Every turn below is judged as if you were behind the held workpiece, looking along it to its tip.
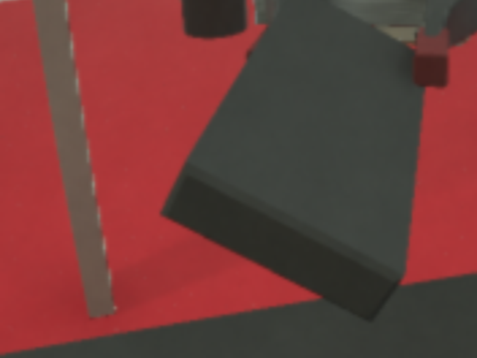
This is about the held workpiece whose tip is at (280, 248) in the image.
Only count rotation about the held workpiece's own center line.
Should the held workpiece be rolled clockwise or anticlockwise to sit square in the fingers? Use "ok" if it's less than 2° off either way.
Clockwise
